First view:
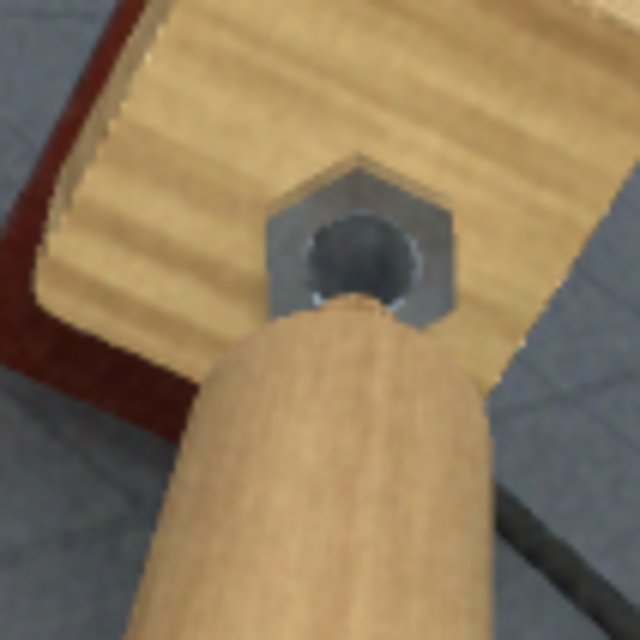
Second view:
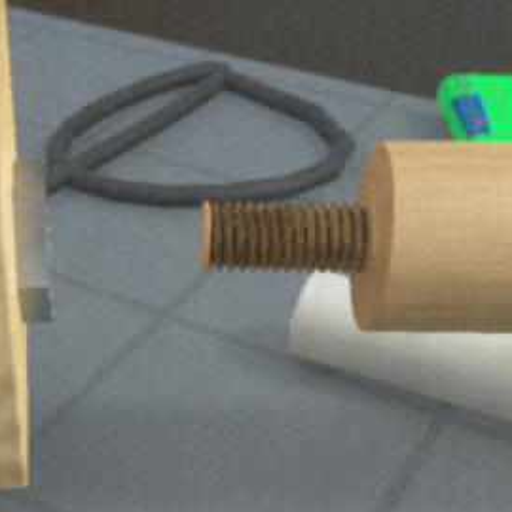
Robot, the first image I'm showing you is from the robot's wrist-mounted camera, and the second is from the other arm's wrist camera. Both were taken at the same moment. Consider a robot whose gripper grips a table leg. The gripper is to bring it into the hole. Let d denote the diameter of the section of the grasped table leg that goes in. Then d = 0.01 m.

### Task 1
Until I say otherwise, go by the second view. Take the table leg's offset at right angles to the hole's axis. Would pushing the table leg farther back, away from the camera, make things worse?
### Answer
No
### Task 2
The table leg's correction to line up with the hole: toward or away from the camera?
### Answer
Away
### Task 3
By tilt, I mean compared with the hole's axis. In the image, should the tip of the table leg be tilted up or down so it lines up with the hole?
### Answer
down
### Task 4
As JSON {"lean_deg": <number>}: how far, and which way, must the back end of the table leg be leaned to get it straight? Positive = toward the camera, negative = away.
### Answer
{"lean_deg": -5}
